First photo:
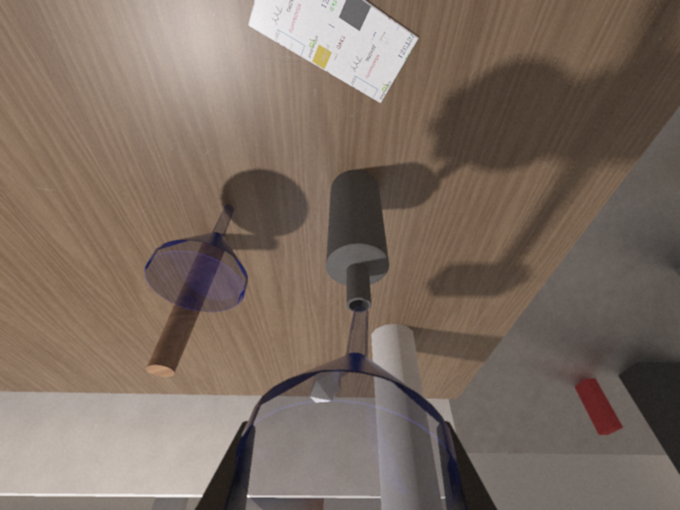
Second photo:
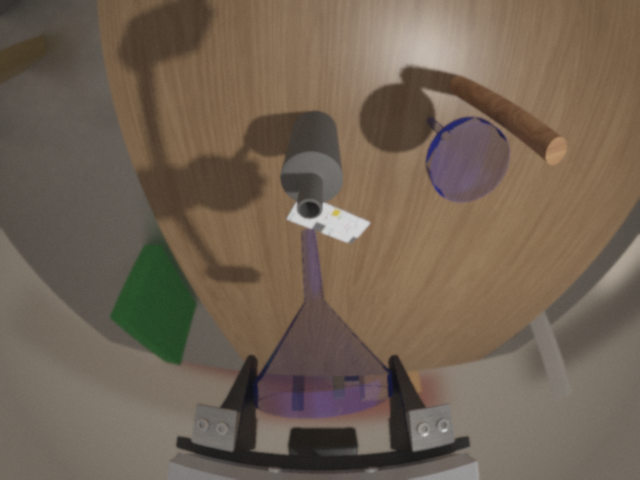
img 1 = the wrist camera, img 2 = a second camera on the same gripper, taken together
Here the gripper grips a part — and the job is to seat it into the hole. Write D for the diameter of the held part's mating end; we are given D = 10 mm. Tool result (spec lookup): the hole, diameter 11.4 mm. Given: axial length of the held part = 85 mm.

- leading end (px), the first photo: (360, 312)
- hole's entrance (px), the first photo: (358, 305)
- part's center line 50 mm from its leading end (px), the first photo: (353, 385)
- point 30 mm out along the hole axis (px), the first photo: (360, 355)
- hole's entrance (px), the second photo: (309, 209)
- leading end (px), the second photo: (308, 232)
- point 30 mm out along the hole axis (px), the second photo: (307, 251)
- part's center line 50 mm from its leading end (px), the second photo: (316, 327)
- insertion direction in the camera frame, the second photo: [0.00, -0.71, 0.70]
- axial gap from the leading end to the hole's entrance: 10 mm
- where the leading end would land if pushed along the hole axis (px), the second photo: (309, 220)
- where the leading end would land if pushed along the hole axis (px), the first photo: (360, 297)
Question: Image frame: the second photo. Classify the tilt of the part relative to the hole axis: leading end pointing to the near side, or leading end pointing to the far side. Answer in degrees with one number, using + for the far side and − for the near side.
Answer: -21
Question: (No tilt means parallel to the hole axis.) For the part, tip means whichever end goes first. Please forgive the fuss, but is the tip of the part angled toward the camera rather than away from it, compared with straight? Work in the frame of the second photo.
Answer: Yes
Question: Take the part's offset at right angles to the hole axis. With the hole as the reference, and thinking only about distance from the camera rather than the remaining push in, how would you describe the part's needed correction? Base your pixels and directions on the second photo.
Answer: Closer to the camera
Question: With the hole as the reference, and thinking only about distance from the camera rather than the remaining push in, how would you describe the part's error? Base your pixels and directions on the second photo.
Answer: Further from the camera than the target
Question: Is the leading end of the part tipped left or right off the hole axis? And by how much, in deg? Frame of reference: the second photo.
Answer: left, 7°
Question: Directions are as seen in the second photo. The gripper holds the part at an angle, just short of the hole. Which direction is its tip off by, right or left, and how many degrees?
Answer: Left, 7 degrees
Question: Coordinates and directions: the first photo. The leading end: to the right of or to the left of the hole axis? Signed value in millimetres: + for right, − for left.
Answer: 1
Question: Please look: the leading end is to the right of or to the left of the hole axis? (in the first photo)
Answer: right
